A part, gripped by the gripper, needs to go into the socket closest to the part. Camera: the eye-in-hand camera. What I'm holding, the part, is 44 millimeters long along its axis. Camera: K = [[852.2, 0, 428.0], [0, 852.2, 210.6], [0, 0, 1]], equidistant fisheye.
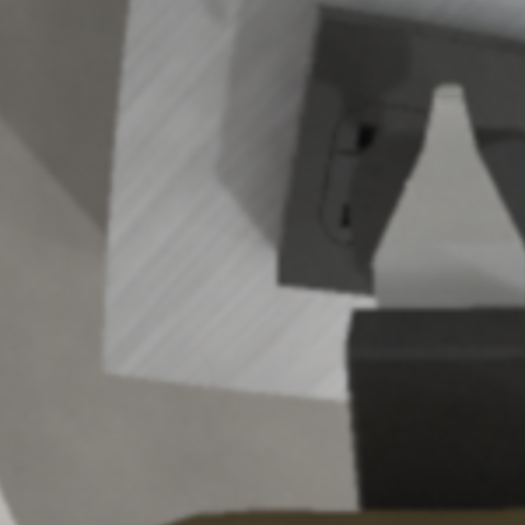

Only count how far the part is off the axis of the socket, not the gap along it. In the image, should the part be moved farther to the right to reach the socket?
Yes
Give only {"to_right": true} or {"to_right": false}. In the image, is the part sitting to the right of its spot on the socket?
{"to_right": false}
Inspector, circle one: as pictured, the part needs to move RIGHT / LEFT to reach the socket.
Right
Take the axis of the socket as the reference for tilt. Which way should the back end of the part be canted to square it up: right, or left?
It should be canted left.
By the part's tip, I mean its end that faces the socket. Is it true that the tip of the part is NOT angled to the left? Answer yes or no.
no
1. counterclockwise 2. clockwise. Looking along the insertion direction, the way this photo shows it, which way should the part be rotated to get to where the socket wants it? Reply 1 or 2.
2
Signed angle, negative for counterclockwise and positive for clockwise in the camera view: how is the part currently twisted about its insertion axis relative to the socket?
-14°
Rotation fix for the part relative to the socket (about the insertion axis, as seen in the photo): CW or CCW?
CW
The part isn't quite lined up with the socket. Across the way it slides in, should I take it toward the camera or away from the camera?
away
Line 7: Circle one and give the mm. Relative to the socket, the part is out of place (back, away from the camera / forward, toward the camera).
Forward, toward the camera, 2 mm
